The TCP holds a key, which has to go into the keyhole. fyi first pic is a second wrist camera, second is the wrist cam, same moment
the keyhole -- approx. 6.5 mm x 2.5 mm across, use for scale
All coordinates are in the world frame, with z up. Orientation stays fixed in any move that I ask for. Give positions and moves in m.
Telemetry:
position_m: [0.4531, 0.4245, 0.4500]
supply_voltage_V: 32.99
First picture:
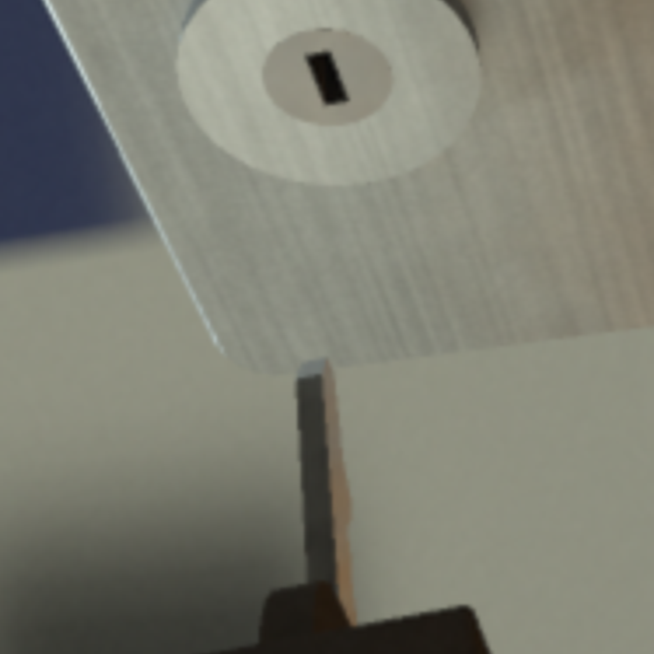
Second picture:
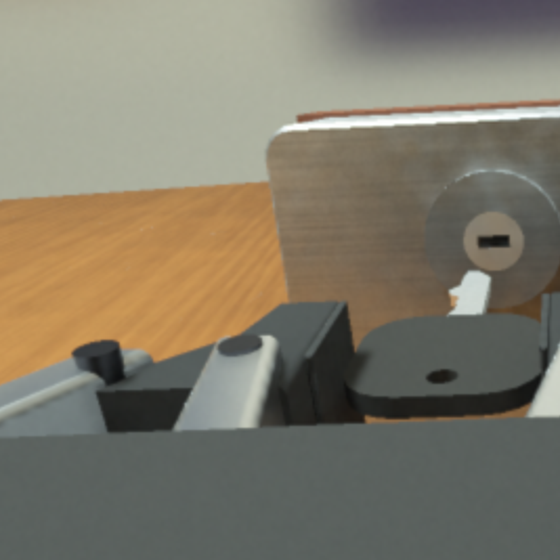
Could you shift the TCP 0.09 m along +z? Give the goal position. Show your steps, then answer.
Now at [0.4531, 0.4245, 0.4500]
Move by [0.0000, 0.0000, 0.0900]
x: 0.4531 + 0.0000 = 0.4531
y: 0.4245 + 0.0000 = 0.4245
z: 0.4500 + 0.0900 = 0.5400
Final answer: [0.4531, 0.4245, 0.5400]
